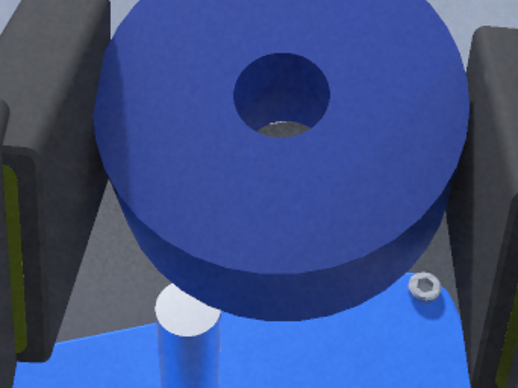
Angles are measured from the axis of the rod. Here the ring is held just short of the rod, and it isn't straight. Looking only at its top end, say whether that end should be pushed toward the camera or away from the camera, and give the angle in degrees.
Away from the camera, 13°
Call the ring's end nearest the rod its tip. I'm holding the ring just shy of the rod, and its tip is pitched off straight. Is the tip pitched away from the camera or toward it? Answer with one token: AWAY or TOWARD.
AWAY
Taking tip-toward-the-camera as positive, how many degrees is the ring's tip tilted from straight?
-13 degrees
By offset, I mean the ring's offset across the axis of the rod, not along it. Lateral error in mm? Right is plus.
12 mm
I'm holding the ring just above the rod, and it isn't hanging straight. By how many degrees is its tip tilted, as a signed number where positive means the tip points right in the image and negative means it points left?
5°
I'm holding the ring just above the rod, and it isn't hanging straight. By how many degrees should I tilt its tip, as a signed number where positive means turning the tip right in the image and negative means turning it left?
-5°
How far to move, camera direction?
2 mm away from the camera.
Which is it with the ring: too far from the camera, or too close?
Too close to the camera, 2 mm.
